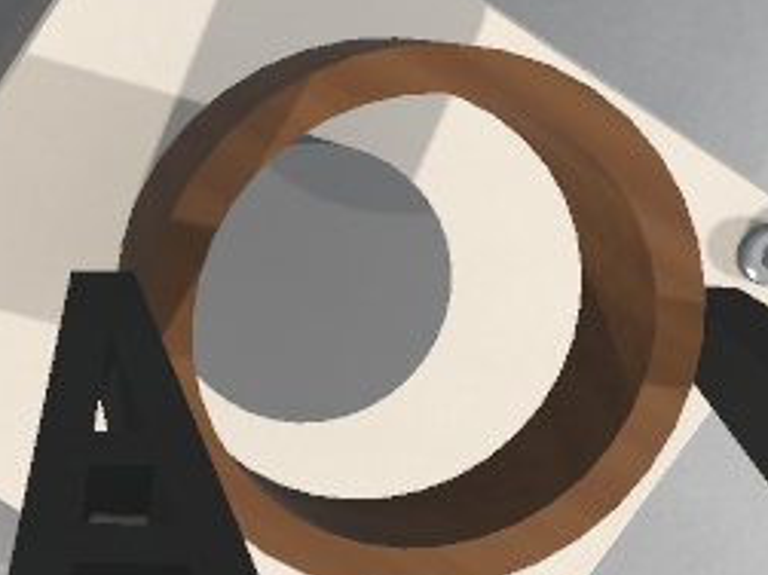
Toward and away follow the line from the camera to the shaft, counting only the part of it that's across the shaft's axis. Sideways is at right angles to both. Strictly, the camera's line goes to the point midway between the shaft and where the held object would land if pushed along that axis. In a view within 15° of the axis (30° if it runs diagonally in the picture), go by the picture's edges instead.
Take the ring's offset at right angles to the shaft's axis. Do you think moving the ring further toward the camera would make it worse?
Yes

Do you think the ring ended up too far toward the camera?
Yes

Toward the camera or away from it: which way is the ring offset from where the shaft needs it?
Toward

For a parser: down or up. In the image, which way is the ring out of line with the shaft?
up

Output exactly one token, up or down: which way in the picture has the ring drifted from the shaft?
up
